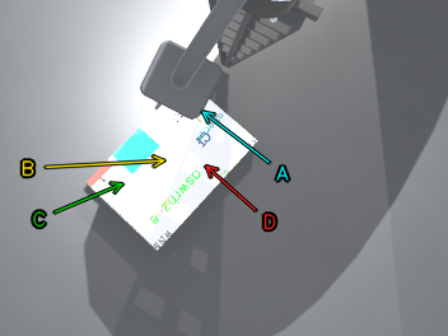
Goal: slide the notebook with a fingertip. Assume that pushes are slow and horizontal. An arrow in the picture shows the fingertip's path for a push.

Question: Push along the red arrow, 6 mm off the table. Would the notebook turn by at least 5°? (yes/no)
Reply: yes
